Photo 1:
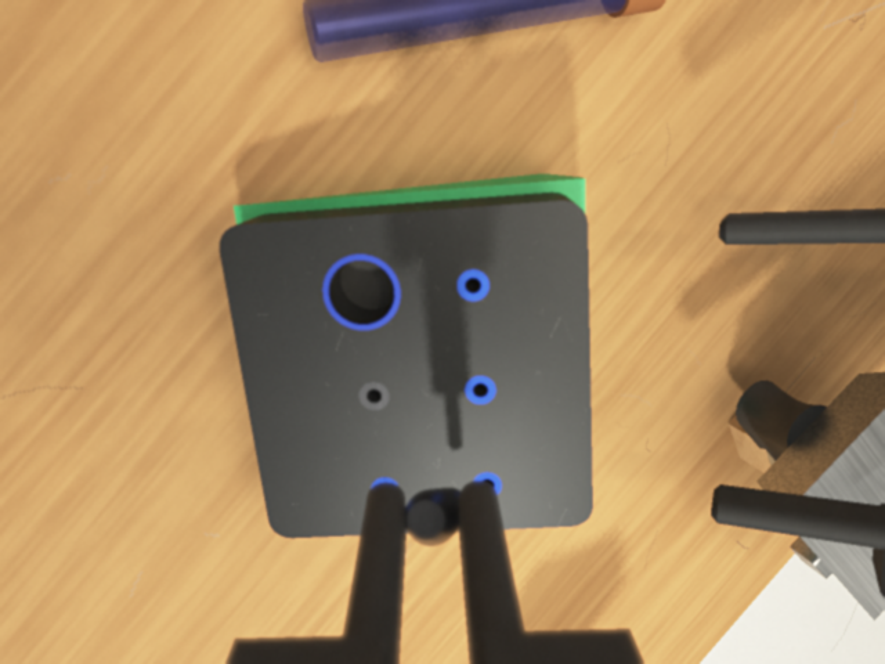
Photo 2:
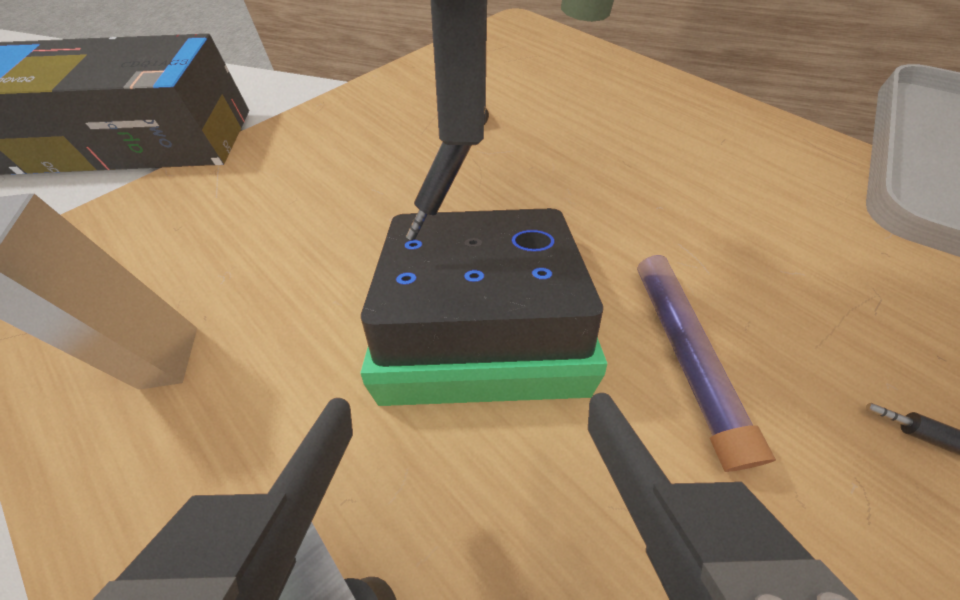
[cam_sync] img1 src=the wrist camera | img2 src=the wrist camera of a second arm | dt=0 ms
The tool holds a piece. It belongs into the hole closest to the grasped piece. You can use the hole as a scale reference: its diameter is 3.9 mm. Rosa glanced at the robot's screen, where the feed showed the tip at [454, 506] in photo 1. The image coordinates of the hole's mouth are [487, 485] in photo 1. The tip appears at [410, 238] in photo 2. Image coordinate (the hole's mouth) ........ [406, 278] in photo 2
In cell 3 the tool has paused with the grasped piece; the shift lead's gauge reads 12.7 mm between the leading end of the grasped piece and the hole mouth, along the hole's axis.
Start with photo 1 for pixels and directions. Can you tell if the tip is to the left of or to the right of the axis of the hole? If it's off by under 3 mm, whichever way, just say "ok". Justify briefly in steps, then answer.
Tip at [454, 506], hole at [487, 485]
Gap along the axis ≈ 12.7 mm
Pushed straight in, it lands at [456, 478]
Its miss has a component of 30.6 px left
Scale that way ≈ 4.0 px/mm
Offset = 30.6 / 4.0 = 7.6 mm
So: left
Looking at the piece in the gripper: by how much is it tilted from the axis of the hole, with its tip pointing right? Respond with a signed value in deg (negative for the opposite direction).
3
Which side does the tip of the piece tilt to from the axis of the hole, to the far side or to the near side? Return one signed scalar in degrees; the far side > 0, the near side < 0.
30
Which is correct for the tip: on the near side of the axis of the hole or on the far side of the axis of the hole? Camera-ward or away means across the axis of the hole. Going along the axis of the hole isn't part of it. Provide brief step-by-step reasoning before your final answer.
Photo 1: tip at [454, 506], hole at [487, 485]
Photo 2: tip at [410, 238], hole at [406, 278]
Let g be the gap along the axis, d the offset away from photo 1's camera, and s the offset to the right in photo 1
s ≈ -7.6 mm
In photo 1 it looks 4.7 mm out along the axis: 0.51 g + 0.86 d + 0.04 s = 4.7
In photo 2 it looks 14.4 mm out along the axis: 0.84 g + 0.16 d - 0.53 s = 14.4
Solving: g = 12.7 mm, d = -1.7 mm
So: near side
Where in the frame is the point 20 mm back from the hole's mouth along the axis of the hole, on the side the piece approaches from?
[488, 532]
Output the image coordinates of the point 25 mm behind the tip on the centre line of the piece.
[444, 511]
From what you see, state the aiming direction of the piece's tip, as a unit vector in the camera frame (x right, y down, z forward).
[0.10, 0.23, 0.97]
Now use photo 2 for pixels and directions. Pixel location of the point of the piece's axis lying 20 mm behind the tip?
[432, 193]
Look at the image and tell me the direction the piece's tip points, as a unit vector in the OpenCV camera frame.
[-0.48, 0.72, 0.51]
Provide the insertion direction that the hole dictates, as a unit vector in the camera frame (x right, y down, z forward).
[0.03, 0.80, 0.61]
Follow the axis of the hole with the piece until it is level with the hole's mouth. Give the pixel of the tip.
[414, 267]
